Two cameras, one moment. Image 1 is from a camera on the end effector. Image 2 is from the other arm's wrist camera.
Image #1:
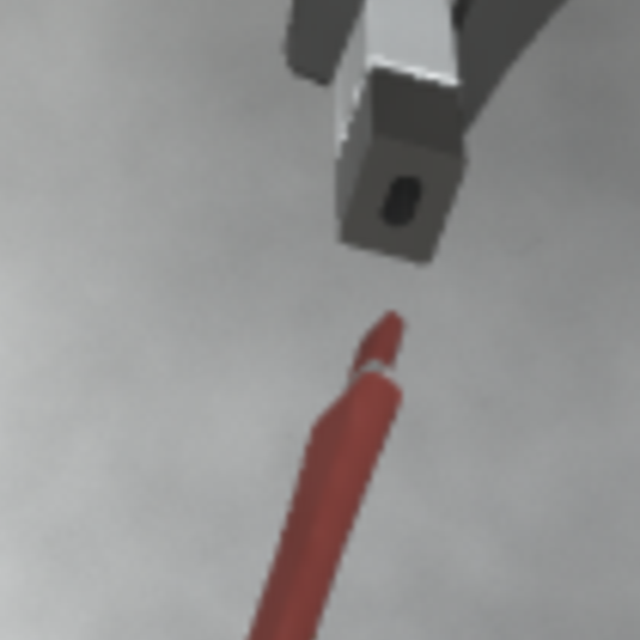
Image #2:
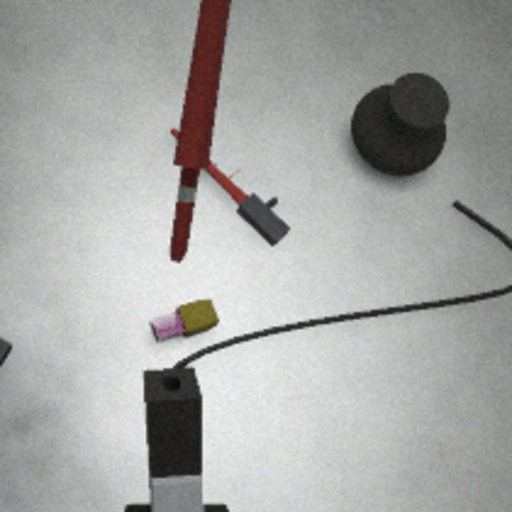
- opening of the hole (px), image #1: (401, 201)
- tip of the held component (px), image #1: (386, 324)
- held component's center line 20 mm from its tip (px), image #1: (330, 490)
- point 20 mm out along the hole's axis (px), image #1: (410, 340)
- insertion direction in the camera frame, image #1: [0.02, -0.55, 0.83]
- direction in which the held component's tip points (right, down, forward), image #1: [0.22, -0.56, 0.80]
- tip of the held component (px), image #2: (177, 260)
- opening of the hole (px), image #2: (171, 383)
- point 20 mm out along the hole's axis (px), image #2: (166, 238)
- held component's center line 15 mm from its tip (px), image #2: (196, 132)
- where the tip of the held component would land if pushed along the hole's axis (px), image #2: (180, 379)
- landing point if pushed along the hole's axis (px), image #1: (380, 209)
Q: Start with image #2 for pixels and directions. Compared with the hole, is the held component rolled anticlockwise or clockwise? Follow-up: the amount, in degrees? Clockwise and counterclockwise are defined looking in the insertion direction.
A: Unclear from this view: probably between 44 degrees clockwise and 14 degrees clockwise. I'd look again from closer, or from another side.
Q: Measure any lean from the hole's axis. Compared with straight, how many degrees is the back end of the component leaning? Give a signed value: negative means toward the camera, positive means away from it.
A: +6°
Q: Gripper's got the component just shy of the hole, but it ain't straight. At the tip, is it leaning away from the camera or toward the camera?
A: Toward
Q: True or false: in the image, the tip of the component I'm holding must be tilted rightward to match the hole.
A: True
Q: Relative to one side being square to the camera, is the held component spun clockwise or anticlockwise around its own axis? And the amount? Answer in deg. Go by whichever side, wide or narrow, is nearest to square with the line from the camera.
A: Unclear from this view: somewhere between 37 degrees clockwise and 0 degrees. A closer look or another angle would help.
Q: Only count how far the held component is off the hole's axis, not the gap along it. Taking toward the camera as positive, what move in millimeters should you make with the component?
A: 1.2 mm
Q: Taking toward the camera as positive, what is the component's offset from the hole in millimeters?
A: -1.2 mm
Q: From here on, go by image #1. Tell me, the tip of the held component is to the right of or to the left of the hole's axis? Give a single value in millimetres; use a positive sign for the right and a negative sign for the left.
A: -1.6
